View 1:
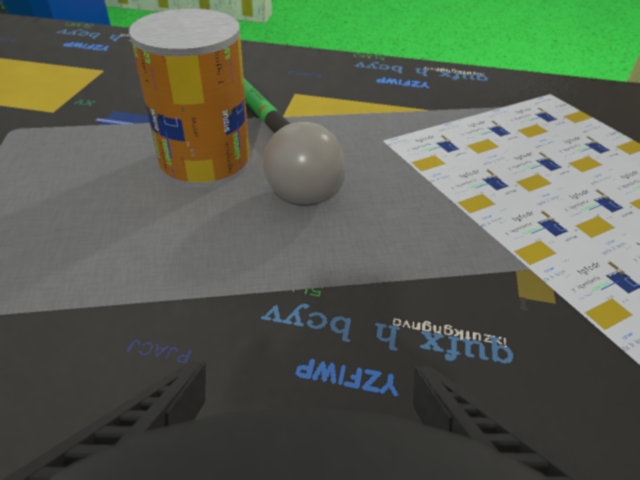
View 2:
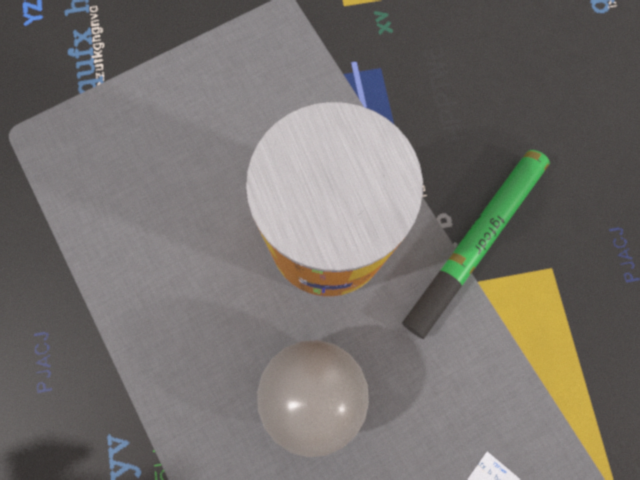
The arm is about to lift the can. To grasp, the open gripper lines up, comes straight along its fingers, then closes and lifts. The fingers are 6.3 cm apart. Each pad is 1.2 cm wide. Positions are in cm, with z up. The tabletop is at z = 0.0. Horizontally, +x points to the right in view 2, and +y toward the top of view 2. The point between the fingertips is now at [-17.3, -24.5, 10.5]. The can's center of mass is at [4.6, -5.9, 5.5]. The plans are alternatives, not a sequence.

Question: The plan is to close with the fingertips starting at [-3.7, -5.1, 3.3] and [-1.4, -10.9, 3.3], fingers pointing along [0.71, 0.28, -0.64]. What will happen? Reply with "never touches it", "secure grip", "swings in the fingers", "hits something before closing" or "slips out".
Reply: never touches it

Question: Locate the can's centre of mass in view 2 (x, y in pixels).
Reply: [330, 217]

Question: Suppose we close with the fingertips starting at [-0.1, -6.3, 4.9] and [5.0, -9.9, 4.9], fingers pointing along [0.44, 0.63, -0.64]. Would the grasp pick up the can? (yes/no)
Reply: no
